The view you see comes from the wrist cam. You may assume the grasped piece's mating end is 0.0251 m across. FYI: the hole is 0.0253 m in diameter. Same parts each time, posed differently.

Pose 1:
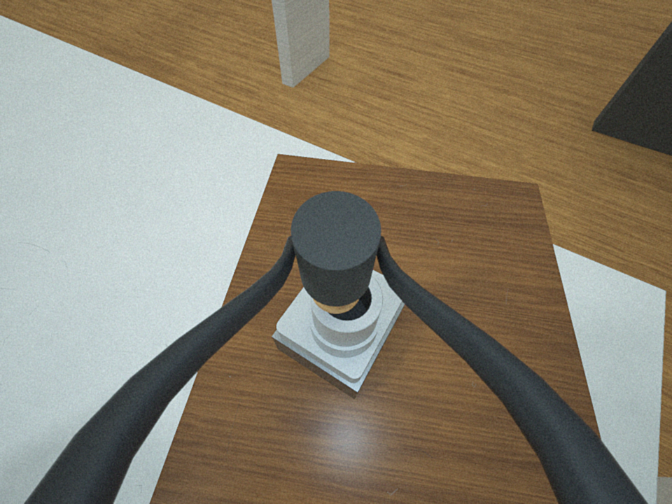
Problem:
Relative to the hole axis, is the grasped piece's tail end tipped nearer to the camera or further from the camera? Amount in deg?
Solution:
8 deg nearer
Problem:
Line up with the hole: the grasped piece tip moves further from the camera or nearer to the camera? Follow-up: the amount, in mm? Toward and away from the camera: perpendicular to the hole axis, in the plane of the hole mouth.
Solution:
1 mm further
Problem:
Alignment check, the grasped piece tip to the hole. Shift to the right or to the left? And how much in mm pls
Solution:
6 mm right

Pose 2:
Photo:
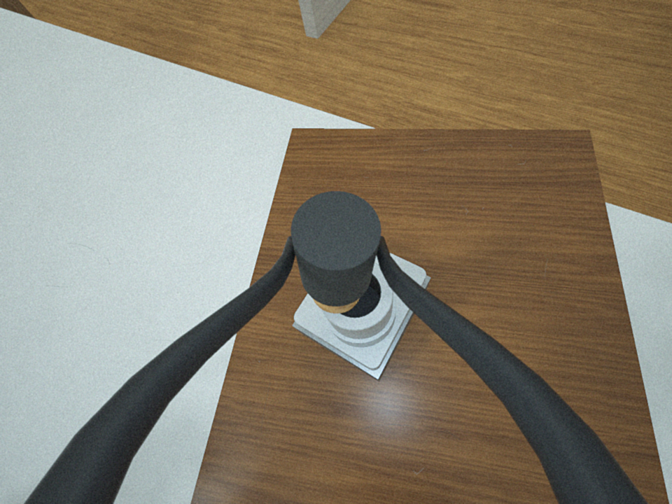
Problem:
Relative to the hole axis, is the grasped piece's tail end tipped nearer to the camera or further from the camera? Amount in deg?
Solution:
3 deg nearer
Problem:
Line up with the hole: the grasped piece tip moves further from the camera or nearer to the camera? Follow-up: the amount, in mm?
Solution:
3 mm nearer
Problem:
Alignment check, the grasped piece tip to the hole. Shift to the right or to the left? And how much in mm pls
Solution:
8 mm right
